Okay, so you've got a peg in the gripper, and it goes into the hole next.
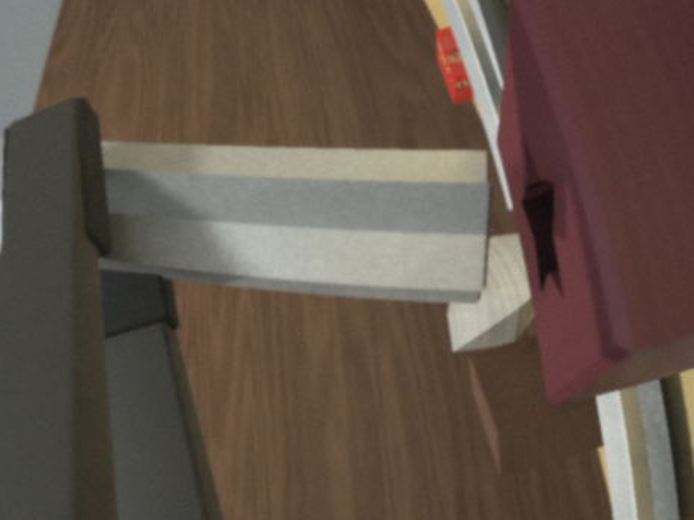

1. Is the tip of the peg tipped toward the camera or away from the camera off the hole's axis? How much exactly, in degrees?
Toward, 5°
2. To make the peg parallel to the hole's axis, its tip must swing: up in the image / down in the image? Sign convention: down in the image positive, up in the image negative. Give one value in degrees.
-13
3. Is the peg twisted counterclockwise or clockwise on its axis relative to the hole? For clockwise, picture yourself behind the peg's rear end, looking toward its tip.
Counterclockwise
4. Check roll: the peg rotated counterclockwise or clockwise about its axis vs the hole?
Counterclockwise
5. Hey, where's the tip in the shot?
[487, 230]
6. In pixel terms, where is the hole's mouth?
[540, 222]
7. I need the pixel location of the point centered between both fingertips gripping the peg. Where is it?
[86, 168]
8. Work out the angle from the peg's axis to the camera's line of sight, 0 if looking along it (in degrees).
87°
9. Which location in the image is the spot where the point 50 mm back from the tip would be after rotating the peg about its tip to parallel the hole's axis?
[149, 283]
